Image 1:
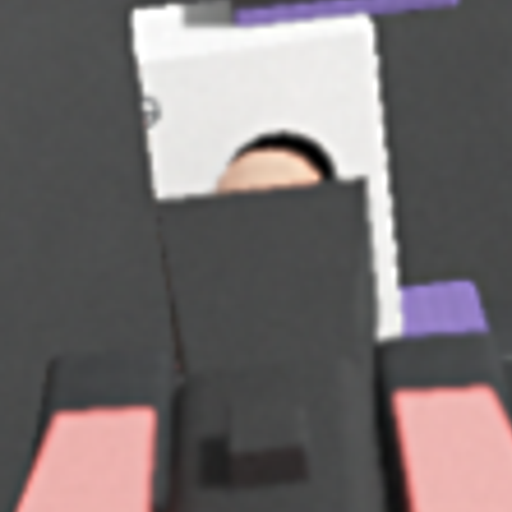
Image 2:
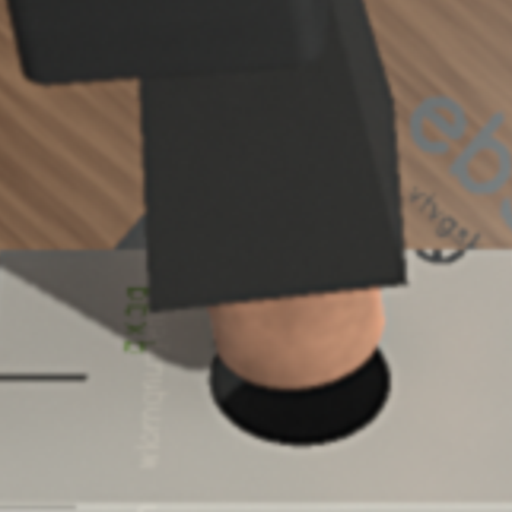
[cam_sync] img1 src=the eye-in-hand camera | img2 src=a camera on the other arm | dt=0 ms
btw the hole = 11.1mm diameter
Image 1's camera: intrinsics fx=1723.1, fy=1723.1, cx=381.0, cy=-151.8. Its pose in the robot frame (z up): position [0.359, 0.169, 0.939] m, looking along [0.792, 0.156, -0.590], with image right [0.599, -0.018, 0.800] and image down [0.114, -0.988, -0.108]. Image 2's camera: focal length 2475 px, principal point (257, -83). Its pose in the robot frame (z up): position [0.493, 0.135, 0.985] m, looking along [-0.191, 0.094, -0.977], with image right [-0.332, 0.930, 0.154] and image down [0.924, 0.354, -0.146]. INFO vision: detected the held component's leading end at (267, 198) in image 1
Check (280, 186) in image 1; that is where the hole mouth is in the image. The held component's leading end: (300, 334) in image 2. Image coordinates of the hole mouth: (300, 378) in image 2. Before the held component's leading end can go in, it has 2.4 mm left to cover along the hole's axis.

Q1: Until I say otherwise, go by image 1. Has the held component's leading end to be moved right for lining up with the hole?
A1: yes
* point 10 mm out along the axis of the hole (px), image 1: (292, 228)
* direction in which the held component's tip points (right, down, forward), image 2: [0.14, 0.86, 0.49]
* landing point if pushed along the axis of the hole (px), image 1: (265, 188)
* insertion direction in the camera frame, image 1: [-0.16, -0.19, 0.97]
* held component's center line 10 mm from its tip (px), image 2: (278, 207)
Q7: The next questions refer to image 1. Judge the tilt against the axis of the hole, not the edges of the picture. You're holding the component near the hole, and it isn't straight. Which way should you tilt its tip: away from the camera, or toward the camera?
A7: away
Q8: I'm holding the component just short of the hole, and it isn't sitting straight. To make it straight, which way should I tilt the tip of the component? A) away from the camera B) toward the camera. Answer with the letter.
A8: A
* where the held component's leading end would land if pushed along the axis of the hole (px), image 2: (300, 361)
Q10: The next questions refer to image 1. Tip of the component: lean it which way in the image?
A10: Left
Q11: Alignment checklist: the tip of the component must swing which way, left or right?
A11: left
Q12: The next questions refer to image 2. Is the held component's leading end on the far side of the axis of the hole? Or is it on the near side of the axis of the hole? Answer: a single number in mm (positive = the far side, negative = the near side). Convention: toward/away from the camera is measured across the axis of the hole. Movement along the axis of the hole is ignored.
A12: 1.5
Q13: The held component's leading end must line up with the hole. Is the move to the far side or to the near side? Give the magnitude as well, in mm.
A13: 1.5 mm to the near side
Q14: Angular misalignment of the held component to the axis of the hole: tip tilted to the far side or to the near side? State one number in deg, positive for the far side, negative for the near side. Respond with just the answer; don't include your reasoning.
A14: -5
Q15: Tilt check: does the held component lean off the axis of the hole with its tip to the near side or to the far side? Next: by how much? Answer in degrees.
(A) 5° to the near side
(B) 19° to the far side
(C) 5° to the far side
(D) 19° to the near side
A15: A
